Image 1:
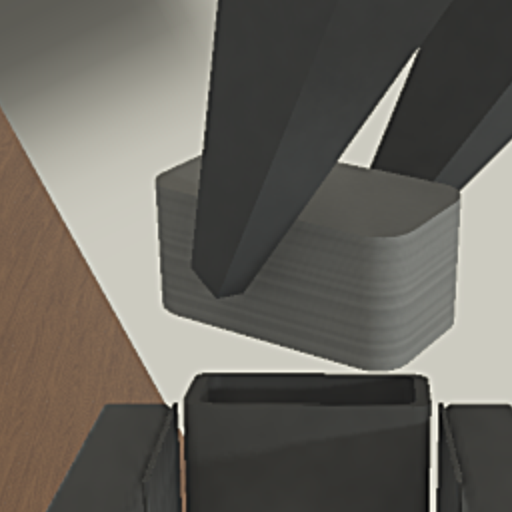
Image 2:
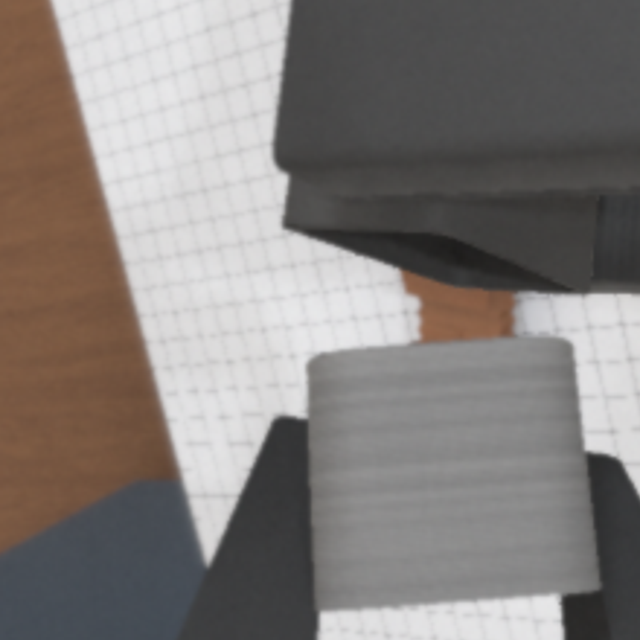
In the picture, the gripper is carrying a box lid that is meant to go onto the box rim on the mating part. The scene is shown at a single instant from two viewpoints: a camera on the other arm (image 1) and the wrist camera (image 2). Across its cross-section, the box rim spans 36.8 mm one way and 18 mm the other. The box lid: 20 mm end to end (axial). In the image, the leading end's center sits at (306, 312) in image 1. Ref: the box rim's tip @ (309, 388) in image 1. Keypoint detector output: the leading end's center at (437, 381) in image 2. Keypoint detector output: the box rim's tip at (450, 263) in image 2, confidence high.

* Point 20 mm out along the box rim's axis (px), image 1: (308, 259)
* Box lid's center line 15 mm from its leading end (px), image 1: (306, 219)
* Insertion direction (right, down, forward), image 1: [0.00, 0.97, 0.25]
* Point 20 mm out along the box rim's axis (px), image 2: (426, 463)
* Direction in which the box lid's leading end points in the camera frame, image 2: [-0.07, -0.96, 0.28]
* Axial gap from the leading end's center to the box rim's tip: 11.9 mm
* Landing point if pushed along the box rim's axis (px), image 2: (450, 264)
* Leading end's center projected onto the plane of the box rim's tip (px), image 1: (307, 388)

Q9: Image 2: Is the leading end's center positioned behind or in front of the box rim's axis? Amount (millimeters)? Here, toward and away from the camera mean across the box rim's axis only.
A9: Behind, 0.3 mm

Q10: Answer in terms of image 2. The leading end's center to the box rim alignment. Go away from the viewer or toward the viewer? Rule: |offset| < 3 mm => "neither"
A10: neither

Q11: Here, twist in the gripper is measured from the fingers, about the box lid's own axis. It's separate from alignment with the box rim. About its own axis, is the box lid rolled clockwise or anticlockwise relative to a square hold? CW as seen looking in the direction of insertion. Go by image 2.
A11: Anticlockwise

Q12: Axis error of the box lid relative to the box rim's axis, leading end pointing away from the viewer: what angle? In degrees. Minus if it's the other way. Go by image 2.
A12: 7

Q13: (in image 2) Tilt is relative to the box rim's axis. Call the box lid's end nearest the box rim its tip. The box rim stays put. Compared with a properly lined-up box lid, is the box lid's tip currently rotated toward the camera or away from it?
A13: The tip is rotated 7° away from the camera.

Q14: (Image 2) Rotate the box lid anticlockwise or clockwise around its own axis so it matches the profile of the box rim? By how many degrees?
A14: Anticlockwise, 30°

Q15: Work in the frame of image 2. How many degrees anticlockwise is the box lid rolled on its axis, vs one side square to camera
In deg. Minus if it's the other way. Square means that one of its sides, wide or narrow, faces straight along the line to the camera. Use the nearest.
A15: -2

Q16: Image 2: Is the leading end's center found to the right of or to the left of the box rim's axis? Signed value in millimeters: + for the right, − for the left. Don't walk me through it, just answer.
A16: 0.1
